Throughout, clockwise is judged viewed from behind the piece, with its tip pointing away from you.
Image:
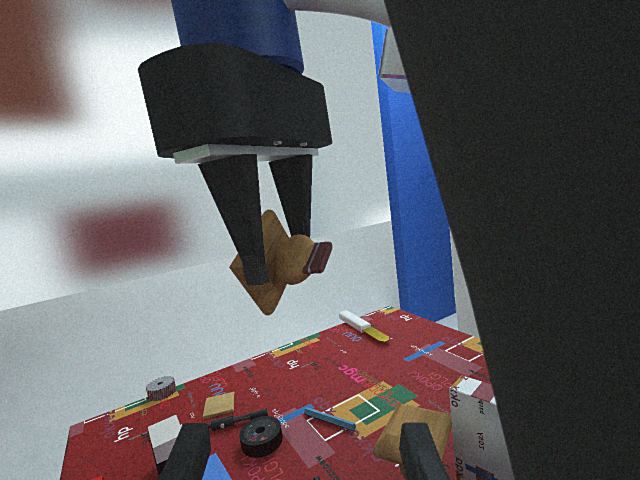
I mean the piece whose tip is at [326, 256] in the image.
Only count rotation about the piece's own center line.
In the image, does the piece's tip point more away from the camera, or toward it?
toward
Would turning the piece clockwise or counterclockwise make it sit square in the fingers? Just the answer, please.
counterclockwise
